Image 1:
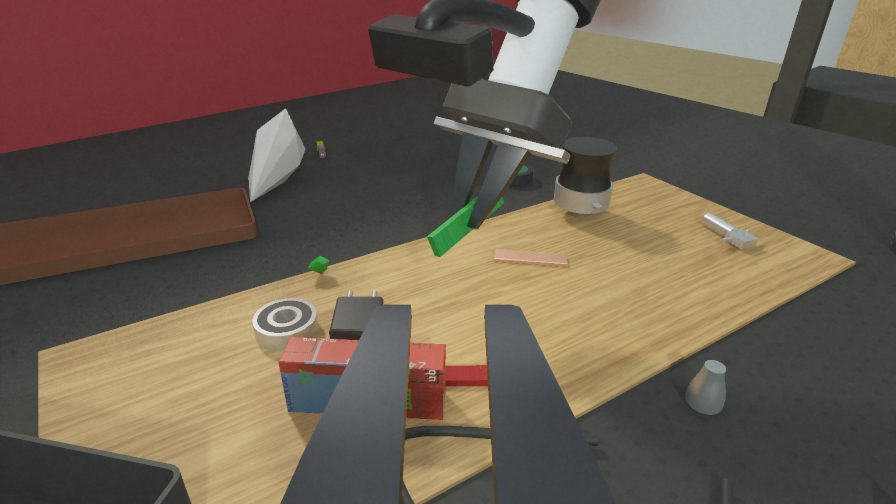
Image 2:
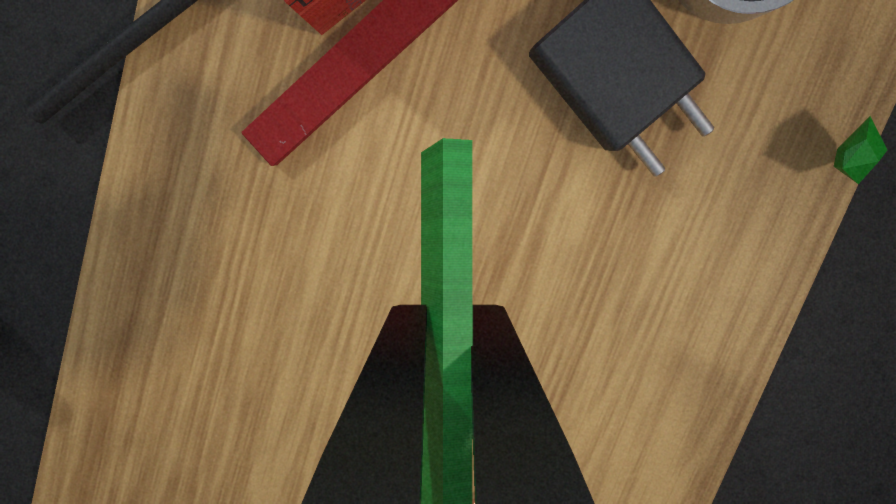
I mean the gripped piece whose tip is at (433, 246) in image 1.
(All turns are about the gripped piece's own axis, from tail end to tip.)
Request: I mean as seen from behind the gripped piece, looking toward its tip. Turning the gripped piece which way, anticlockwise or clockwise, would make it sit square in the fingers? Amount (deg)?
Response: anticlockwise, 18°

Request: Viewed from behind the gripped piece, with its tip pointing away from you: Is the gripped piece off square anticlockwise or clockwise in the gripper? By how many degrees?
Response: clockwise, 18°

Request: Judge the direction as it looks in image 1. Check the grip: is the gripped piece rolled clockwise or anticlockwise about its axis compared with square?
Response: anticlockwise
